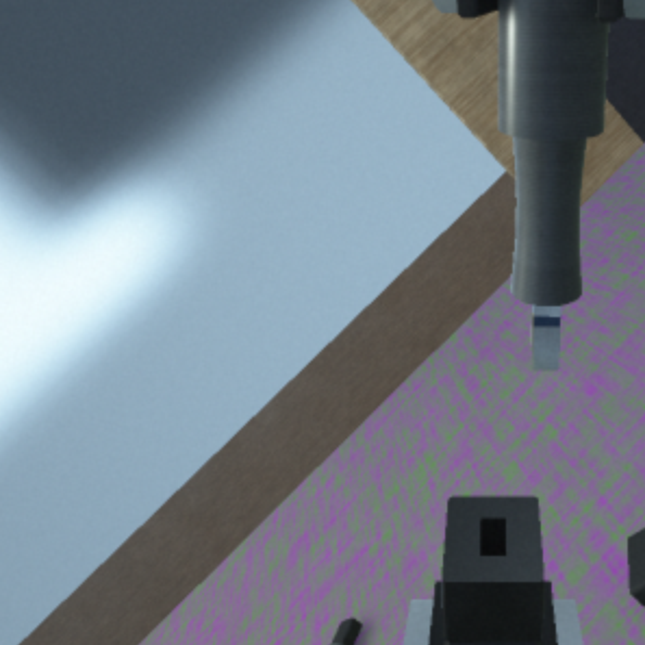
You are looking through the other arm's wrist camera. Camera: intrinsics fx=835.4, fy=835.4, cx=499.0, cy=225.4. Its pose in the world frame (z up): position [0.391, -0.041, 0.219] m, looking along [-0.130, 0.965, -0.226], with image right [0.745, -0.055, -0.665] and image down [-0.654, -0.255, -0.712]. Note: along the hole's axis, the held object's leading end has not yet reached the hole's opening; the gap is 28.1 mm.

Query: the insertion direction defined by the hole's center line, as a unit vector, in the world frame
[-0.66, 0.08, -0.74]
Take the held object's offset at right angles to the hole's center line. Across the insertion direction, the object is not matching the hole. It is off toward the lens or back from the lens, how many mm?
Toward the lens, 3 mm.
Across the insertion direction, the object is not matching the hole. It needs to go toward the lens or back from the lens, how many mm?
Back from the lens, 3 mm.
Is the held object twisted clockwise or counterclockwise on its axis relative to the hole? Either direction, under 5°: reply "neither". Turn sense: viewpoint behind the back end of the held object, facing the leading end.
neither
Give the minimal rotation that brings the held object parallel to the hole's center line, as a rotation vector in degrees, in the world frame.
[0, 0, 0]
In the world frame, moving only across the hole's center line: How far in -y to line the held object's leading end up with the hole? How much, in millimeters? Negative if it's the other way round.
-4
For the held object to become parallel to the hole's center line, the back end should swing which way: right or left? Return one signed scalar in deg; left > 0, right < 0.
0
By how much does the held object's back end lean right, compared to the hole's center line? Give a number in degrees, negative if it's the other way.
0
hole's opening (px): (493, 536)
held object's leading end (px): (544, 356)
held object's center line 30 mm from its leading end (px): (550, 95)
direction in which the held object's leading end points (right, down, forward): [0.00, 0.94, 0.33]
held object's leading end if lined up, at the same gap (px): (493, 341)
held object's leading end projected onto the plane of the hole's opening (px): (539, 555)
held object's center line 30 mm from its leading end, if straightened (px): (550, 95)
